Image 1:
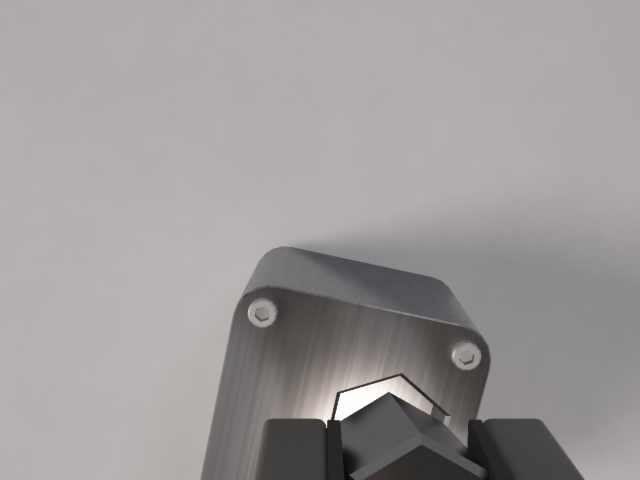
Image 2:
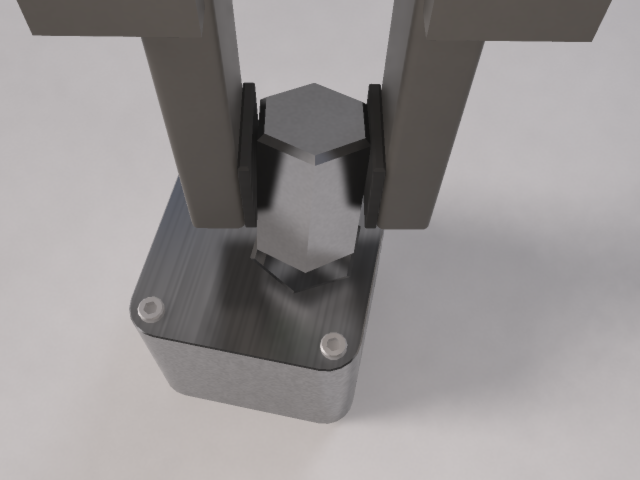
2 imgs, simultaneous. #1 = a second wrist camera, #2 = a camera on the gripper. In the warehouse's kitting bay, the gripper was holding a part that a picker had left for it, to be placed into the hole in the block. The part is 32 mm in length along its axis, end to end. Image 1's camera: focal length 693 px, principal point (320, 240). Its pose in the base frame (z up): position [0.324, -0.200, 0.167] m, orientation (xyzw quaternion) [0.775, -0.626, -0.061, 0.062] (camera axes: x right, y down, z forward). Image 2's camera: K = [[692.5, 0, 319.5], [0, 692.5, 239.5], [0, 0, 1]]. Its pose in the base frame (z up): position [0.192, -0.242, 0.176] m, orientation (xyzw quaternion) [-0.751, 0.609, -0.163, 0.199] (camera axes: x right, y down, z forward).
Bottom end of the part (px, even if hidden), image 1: (387, 453)
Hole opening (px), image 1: (386, 435)
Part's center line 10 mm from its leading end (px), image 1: (396, 469)
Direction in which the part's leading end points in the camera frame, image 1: [-0.05, 0.02, 1.00]
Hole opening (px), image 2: (306, 242)
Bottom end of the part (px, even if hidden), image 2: (305, 233)
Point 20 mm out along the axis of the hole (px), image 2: (304, 192)
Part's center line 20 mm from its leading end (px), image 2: (310, 165)
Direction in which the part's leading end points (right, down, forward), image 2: [-0.07, 0.66, 0.75]
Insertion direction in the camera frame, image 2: [0.00, 0.50, 0.87]
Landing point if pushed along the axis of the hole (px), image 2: (305, 246)
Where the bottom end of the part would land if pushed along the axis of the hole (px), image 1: (385, 439)
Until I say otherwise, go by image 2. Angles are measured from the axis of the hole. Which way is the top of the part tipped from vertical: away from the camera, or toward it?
away
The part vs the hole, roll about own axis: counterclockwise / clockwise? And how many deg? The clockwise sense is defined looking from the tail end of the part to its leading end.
12 degrees counterclockwise
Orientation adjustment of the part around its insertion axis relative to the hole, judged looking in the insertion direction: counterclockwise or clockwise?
clockwise
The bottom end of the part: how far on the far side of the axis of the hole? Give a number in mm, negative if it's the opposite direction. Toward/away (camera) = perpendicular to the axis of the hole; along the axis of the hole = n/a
-1
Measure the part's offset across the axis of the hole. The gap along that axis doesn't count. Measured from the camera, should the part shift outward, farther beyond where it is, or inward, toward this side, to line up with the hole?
Outward
